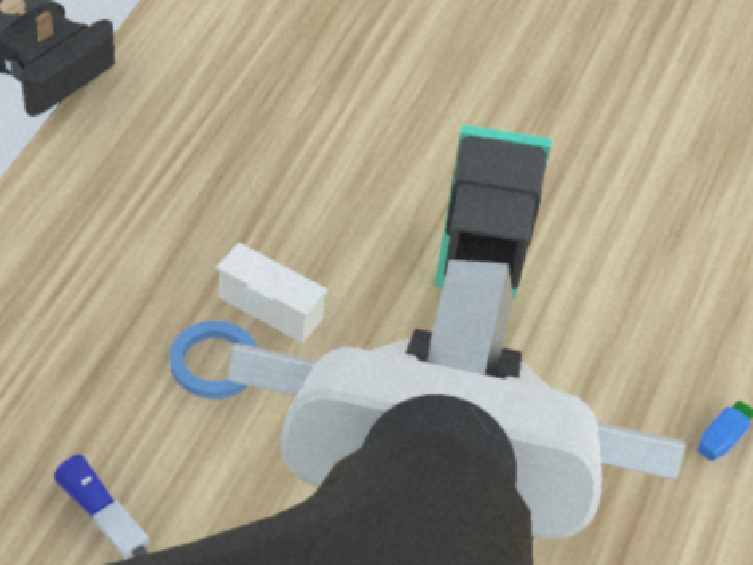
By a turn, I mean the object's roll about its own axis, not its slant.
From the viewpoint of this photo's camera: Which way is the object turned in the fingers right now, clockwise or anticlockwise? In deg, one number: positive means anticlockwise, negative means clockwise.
13
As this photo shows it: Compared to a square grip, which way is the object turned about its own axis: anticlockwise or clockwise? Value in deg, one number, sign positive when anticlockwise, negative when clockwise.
13
